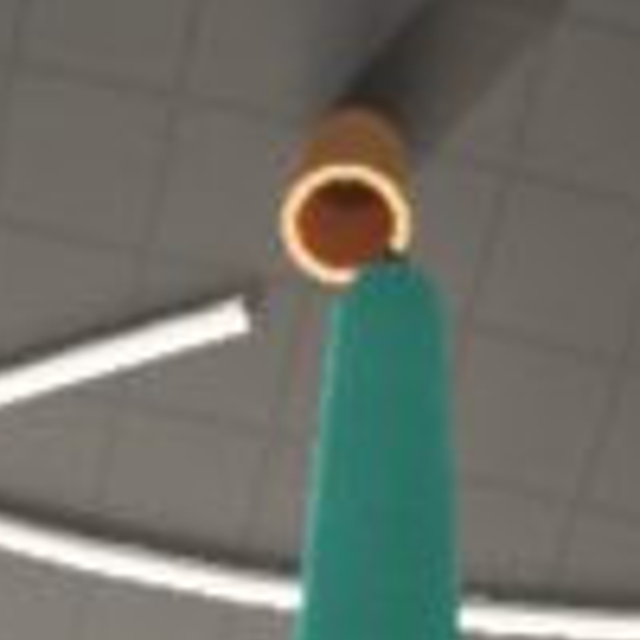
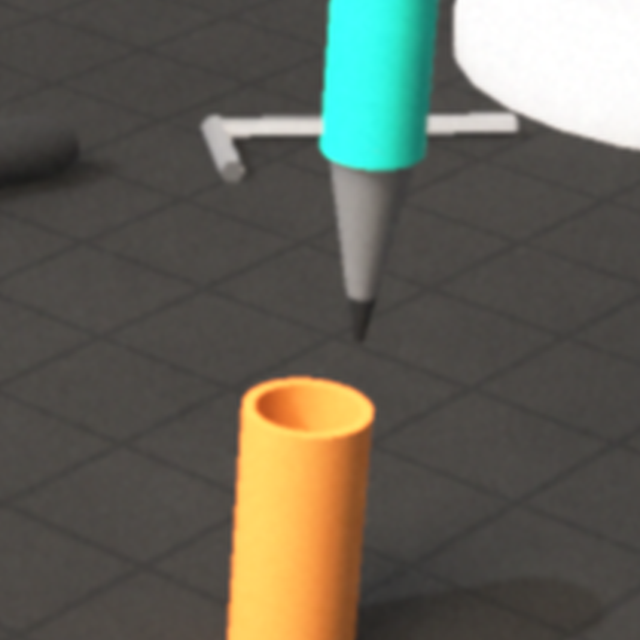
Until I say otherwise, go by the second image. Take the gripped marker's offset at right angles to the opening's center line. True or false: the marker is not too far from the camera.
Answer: True

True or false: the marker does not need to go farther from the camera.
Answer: False

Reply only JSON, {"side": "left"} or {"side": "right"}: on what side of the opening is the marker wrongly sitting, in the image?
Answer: {"side": "right"}

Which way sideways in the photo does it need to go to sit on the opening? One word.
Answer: left

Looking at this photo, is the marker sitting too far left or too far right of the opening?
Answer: It's sitting too far right.
